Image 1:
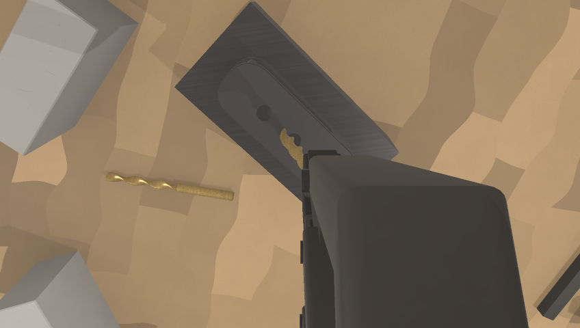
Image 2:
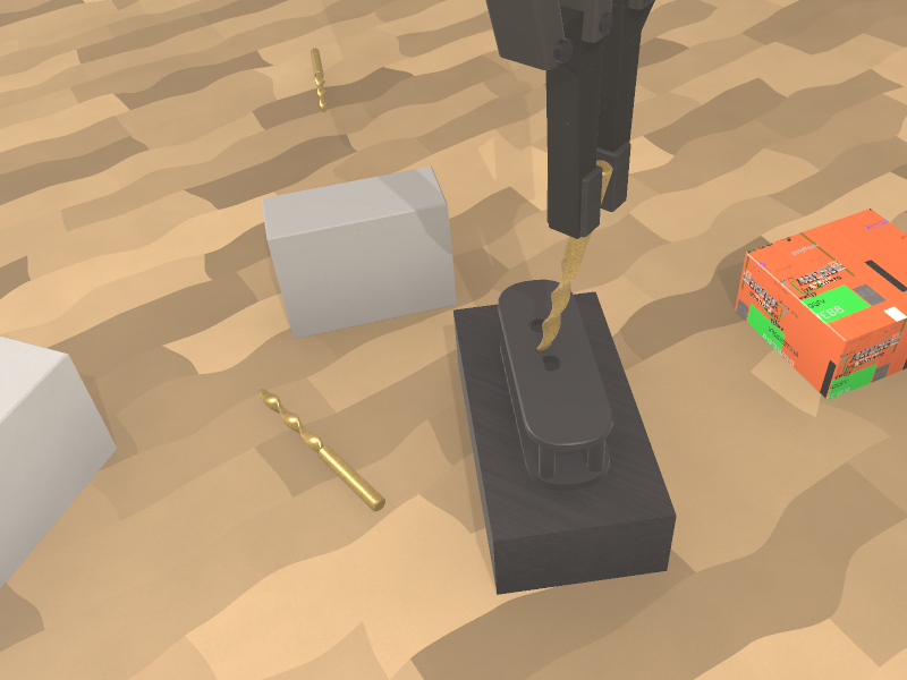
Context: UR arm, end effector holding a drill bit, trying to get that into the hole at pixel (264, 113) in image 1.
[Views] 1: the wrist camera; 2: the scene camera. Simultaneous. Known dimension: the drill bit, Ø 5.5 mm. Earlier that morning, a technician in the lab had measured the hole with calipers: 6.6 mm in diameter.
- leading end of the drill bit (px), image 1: (283, 134)
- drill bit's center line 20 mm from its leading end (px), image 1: (293, 147)
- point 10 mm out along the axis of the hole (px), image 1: (263, 119)
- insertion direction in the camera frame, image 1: [0.01, -0.34, 0.94]
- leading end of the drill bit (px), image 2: (544, 346)
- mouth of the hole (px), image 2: (539, 324)
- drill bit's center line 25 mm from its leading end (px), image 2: (561, 294)
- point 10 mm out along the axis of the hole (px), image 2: (539, 301)
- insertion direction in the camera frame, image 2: [0.07, 0.72, 0.69]
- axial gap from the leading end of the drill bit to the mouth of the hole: 1.9 mm
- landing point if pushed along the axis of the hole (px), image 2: (544, 350)
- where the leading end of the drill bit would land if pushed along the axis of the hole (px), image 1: (283, 133)

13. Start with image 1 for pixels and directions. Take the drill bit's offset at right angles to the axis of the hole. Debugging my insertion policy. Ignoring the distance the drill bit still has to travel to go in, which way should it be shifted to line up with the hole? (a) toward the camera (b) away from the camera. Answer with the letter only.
a

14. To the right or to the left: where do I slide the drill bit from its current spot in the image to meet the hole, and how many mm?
To the left, 9.4 mm

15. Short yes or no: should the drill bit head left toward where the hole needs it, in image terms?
Yes

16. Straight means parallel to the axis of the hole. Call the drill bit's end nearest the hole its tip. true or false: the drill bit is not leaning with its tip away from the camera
false

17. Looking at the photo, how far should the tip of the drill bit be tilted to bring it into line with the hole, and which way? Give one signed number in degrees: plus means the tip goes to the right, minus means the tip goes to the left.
13°

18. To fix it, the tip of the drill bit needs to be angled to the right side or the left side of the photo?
It needs to be angled to the right side.
